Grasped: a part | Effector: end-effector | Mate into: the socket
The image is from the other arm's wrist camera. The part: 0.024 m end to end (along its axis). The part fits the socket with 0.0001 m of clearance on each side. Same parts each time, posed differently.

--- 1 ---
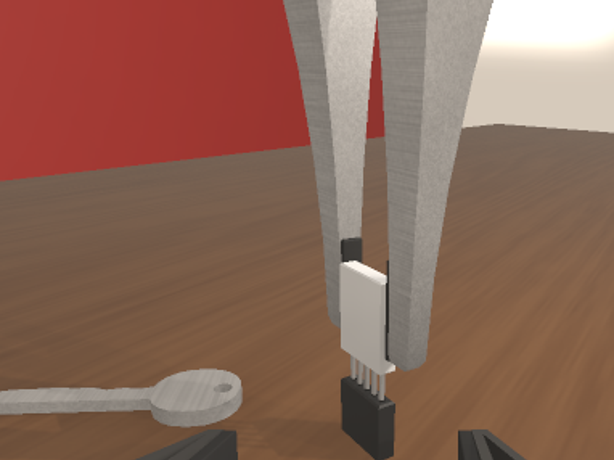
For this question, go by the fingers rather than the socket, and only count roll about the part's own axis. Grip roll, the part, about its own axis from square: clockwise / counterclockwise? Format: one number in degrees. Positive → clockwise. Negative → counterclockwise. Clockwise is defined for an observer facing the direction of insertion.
0
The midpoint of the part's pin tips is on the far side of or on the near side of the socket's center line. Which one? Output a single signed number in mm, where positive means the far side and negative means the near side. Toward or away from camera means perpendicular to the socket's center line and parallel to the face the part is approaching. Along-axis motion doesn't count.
0.0
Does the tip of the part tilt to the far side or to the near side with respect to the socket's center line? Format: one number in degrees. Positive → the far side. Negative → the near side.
0
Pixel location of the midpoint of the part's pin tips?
[367, 388]

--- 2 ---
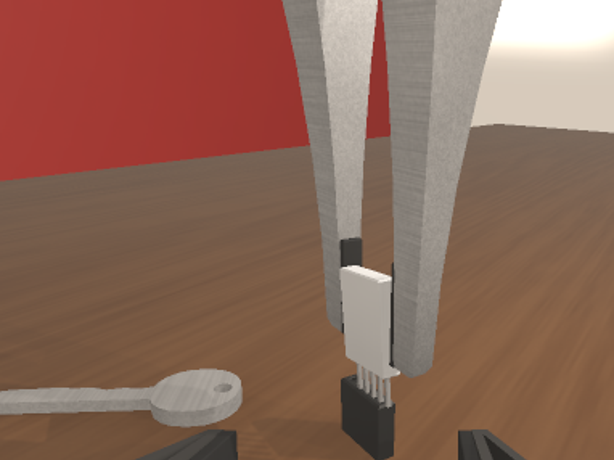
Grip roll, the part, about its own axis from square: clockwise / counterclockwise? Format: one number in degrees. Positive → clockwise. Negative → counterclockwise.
2
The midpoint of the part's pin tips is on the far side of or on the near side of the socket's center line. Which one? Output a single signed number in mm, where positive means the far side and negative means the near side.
-4.3
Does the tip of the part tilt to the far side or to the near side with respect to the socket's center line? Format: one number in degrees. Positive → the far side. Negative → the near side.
-5
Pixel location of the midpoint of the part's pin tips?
[374, 396]

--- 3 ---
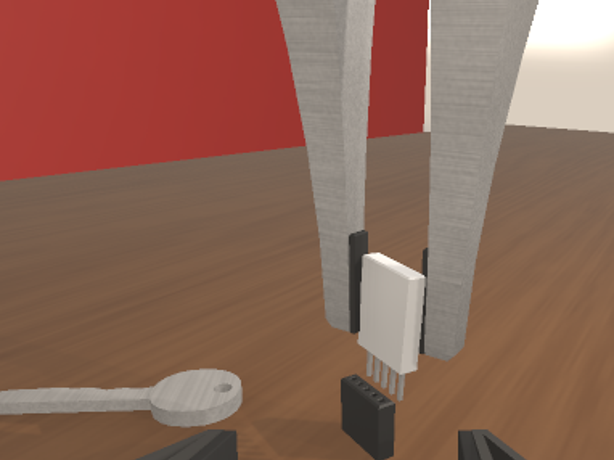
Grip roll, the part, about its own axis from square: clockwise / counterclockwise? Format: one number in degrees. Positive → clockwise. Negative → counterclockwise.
22
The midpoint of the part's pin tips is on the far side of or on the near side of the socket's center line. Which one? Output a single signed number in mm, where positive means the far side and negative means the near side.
-4.7
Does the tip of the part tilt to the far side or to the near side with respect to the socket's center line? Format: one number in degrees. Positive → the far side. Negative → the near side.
1
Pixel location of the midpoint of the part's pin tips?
[383, 387]

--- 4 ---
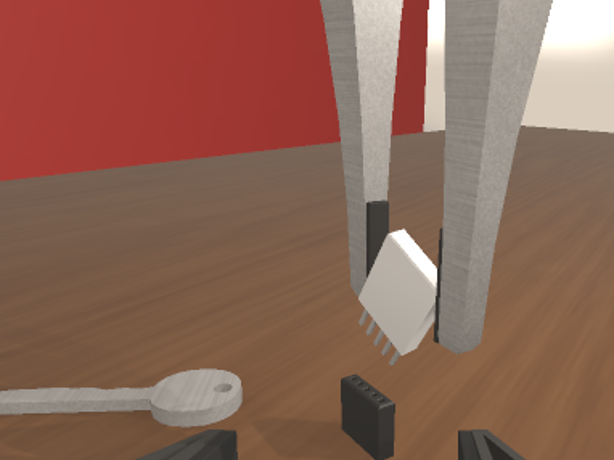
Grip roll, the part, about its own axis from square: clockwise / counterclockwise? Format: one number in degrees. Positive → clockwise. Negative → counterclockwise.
-9
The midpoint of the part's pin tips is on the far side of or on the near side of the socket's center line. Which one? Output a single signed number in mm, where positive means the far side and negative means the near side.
0.9
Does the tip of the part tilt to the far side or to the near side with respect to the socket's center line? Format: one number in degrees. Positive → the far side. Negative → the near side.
29
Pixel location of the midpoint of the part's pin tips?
[376, 343]
